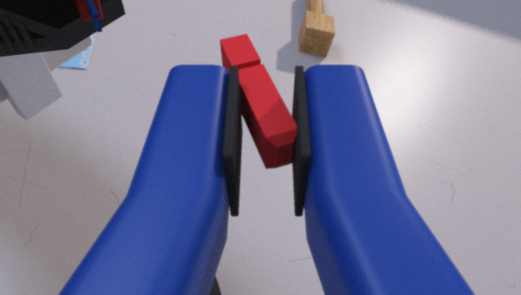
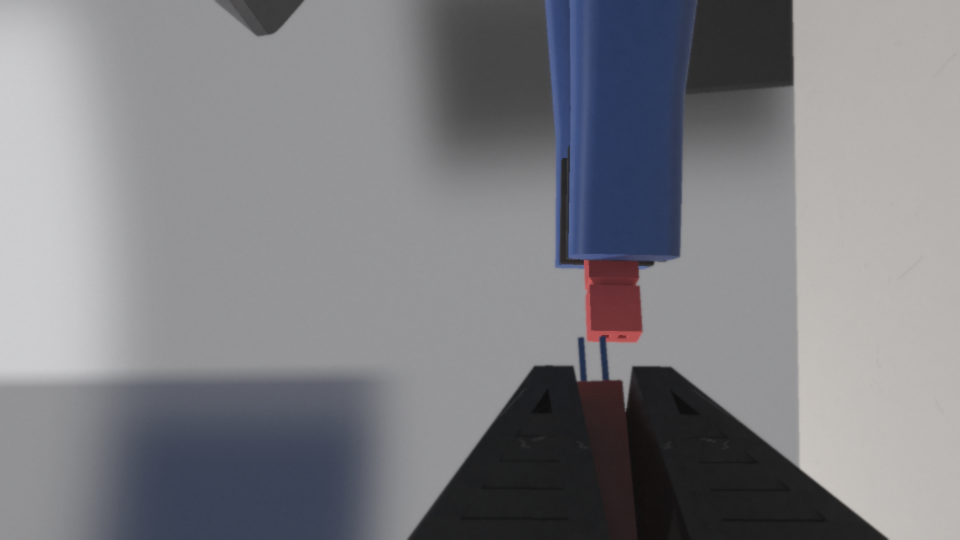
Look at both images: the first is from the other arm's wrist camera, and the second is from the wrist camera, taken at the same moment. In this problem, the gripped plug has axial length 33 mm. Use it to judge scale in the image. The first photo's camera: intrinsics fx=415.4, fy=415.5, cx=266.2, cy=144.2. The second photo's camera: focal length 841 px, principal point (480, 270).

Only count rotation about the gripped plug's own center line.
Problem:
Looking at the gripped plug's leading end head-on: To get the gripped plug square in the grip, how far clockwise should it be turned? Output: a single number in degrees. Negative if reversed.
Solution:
-6
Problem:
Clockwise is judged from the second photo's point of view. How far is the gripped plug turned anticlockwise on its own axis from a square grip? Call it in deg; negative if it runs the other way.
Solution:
6
